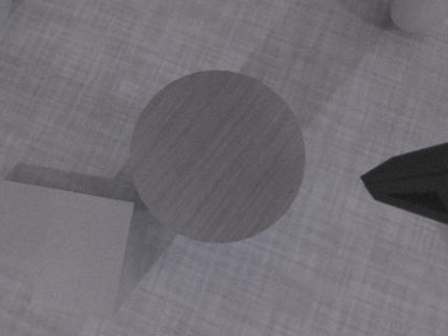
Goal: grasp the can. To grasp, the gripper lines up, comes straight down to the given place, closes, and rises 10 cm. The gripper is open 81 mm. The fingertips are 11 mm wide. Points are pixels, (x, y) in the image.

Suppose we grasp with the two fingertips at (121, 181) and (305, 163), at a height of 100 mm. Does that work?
Yes
